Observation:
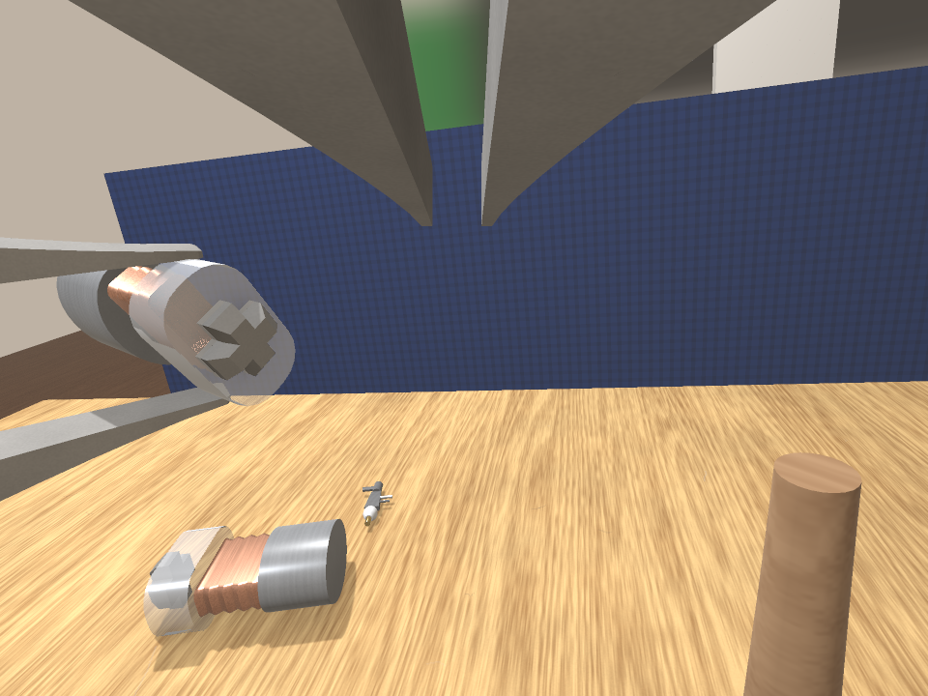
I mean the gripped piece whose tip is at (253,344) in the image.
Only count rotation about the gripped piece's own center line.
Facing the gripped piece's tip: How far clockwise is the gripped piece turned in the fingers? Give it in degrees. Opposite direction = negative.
-30.4

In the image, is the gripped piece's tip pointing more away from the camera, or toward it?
toward

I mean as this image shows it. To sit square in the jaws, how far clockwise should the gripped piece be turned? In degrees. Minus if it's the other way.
30.4
